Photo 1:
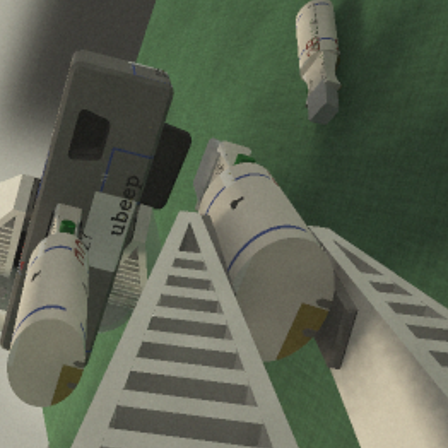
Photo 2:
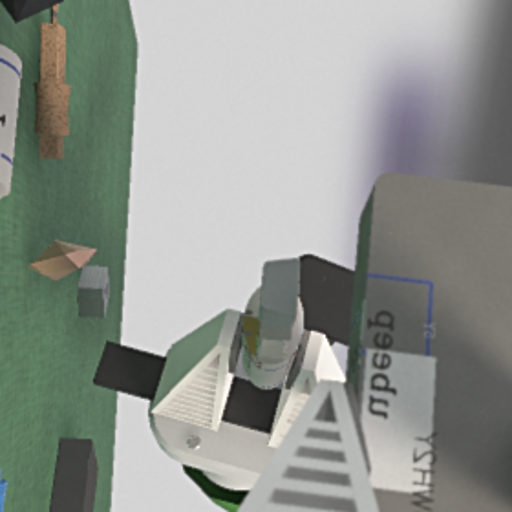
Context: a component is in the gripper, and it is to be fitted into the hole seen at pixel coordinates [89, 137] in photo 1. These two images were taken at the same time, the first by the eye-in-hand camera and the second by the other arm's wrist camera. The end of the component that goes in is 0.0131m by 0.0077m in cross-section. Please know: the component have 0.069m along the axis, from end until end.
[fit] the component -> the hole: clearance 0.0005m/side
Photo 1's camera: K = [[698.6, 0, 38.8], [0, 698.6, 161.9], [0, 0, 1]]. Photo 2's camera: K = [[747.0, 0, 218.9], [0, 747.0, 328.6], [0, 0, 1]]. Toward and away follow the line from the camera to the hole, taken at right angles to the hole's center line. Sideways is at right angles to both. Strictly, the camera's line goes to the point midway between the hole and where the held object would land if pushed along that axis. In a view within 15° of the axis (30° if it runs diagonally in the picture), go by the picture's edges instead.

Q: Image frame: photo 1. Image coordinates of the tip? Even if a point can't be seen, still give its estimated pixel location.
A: (215, 165)
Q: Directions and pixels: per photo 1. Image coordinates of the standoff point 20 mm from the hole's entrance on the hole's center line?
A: (87, 164)
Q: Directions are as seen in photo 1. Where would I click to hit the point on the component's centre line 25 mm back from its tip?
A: (232, 201)
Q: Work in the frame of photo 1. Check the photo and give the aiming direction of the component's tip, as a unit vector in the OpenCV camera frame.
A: [0.10, -0.29, 0.95]
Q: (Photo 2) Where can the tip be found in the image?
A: (280, 285)
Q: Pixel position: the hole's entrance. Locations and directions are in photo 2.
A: (443, 309)
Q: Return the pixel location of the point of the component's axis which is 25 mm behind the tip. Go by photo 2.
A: (274, 316)
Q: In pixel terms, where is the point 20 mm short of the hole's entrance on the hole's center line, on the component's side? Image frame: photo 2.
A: (416, 338)
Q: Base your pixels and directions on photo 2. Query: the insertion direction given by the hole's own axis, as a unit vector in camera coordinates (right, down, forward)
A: [0.01, -0.28, -0.96]
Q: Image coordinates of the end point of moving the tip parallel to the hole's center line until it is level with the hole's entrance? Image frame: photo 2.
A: (284, 268)
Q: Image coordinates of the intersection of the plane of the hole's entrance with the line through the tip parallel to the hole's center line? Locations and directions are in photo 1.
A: (210, 152)
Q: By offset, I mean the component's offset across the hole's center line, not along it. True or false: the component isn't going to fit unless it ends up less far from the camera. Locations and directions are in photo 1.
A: True
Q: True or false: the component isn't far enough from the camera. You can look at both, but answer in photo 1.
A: False
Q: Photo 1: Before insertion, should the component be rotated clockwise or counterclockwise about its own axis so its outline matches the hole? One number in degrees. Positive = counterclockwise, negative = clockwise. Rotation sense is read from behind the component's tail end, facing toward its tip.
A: 2
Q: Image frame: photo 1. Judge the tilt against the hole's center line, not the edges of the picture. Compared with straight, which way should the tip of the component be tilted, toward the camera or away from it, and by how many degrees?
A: Toward the camera, 3°
